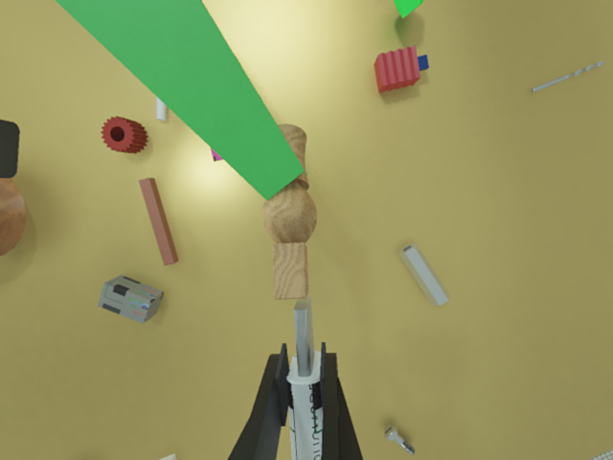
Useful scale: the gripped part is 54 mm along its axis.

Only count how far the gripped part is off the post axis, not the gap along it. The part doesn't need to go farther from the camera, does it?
Yes, it does.
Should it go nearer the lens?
No
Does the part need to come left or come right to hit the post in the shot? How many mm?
Right, 3.1 mm
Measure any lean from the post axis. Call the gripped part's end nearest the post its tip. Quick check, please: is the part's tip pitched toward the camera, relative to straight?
Yes
